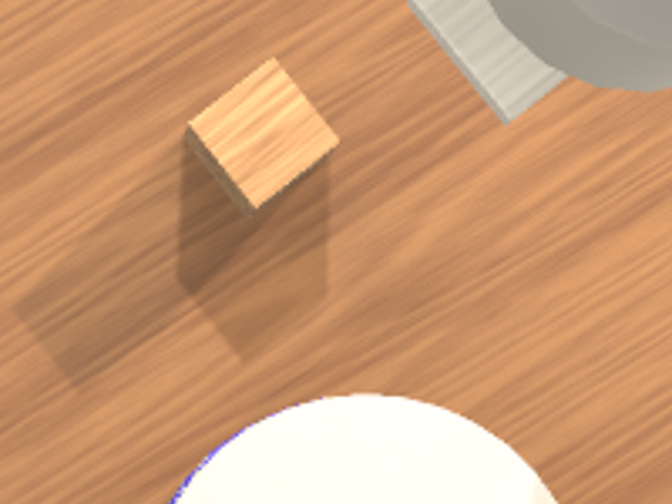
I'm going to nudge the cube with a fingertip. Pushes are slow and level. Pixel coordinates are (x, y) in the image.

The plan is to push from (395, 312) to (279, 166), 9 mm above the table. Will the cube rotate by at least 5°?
No
